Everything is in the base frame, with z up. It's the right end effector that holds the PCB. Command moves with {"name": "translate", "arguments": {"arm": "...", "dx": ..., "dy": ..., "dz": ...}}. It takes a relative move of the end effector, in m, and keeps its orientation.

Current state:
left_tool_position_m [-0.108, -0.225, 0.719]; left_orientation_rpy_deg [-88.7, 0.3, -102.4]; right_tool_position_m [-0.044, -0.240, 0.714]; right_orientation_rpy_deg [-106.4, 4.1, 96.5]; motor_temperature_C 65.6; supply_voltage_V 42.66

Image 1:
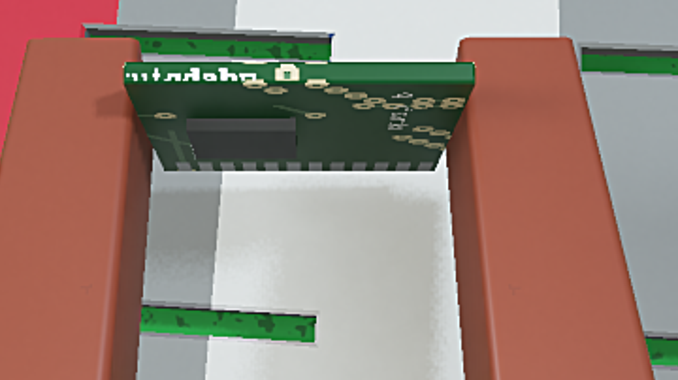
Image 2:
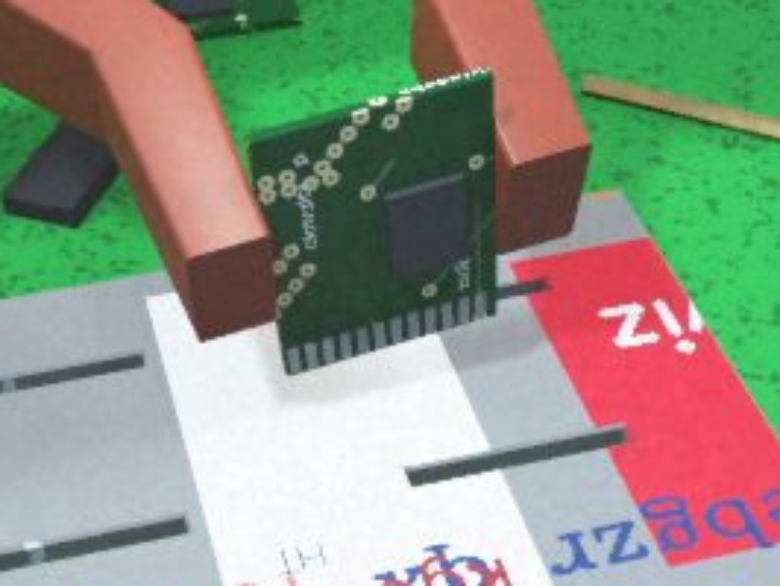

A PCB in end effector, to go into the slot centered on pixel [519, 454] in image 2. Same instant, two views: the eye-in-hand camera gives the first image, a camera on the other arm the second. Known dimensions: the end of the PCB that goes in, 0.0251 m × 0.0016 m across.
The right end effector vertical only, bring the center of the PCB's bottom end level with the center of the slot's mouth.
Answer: {"name": "translate", "arguments": {"arm": "right", "dx": 0.000, "dy": 0.000, "dz": -0.008}}
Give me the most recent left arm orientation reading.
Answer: [-88.7, 0.3, -102.4]
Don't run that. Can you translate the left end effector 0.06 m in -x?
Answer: {"name": "translate", "arguments": {"arm": "left", "dx": -0.060, "dy": 0.000, "dz": 0.000}}
